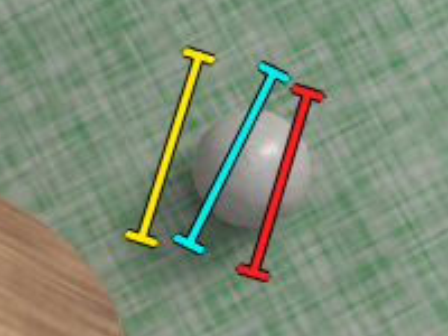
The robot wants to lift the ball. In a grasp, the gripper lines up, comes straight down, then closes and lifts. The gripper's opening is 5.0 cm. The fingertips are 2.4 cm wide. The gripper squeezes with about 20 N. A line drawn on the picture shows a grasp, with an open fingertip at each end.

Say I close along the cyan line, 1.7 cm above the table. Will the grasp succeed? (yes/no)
yes
